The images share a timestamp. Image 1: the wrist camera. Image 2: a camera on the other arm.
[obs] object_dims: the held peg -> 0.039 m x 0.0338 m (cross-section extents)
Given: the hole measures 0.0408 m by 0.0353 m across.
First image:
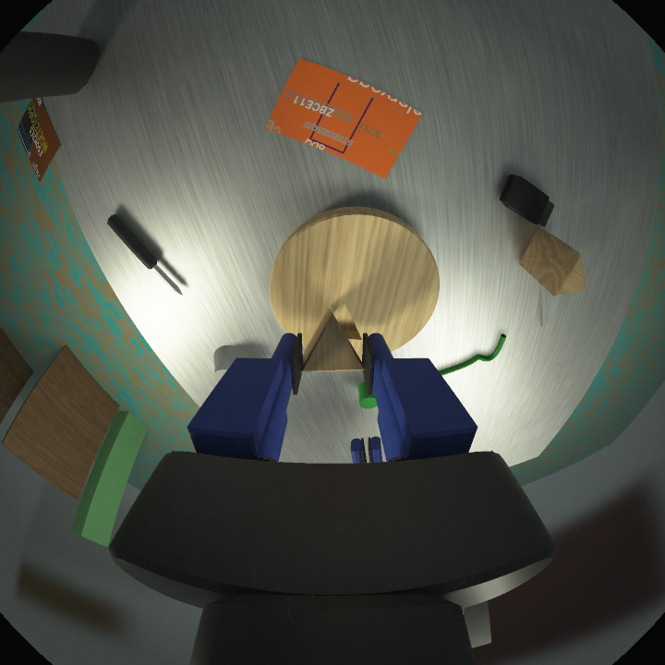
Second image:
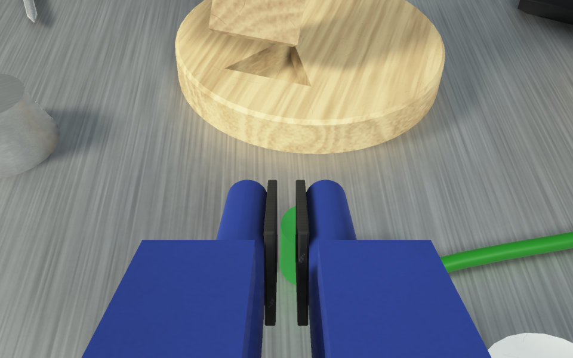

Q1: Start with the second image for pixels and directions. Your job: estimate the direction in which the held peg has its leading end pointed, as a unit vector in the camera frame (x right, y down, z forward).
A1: [-0.17, 0.95, 0.26]

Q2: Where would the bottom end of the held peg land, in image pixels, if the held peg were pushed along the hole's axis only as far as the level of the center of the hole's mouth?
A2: (257, 61)

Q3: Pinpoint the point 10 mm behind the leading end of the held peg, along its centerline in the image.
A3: (260, 16)

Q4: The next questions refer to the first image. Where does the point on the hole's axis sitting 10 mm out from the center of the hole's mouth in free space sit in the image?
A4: (340, 334)

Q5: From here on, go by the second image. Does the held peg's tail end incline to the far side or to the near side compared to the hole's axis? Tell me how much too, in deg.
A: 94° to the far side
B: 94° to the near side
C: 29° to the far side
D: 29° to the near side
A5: C

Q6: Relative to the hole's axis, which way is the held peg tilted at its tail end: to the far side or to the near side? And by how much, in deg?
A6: 29° to the far side

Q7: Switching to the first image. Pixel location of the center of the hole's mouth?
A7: (339, 326)

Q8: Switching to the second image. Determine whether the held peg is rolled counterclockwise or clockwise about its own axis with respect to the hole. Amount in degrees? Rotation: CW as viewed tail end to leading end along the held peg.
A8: 7° counterclockwise

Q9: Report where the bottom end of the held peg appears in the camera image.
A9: (257, 39)

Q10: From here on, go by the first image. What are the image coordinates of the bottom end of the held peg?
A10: (329, 337)

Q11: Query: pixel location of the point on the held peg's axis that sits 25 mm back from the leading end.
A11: (330, 343)

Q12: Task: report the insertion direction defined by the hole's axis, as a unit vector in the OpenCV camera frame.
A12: [0.00, -0.63, 0.78]

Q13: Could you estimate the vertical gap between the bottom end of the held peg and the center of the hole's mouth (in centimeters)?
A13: 1.2

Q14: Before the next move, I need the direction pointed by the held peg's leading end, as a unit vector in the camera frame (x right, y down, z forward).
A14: [-0.05, -0.15, 0.99]

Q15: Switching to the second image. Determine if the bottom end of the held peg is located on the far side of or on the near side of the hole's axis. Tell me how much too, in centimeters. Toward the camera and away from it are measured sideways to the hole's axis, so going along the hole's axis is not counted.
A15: 0.1 cm to the far side

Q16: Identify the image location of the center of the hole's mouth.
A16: (275, 63)

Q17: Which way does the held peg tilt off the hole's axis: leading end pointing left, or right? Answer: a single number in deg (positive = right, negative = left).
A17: -9

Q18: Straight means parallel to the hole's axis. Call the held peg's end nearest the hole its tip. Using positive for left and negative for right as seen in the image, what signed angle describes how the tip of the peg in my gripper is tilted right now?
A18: 9°

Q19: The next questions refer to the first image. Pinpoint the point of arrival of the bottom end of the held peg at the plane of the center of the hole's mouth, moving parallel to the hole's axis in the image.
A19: (329, 327)

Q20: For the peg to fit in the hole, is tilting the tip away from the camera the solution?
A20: No
